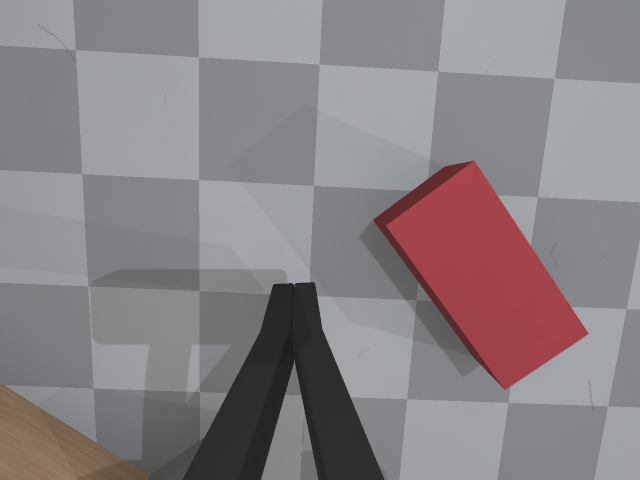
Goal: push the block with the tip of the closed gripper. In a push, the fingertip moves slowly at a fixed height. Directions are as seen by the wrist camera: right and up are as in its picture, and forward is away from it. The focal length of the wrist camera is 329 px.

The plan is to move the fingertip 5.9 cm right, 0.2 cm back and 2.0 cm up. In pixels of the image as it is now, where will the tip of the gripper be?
(434, 253)

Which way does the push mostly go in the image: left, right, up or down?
right

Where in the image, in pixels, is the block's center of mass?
(473, 272)

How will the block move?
It slides, and turns clockwise by about 20° (seen from above).
